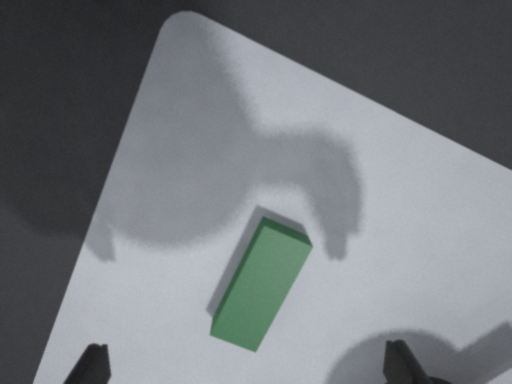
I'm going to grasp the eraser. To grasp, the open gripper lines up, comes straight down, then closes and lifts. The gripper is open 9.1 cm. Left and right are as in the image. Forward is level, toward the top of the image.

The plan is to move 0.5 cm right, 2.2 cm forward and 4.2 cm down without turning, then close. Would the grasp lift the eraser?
Yes.

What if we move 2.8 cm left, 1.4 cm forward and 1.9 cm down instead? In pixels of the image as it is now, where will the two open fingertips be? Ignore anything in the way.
[48, 291] and [294, 289]

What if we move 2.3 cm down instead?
[133, 316] and [361, 314]
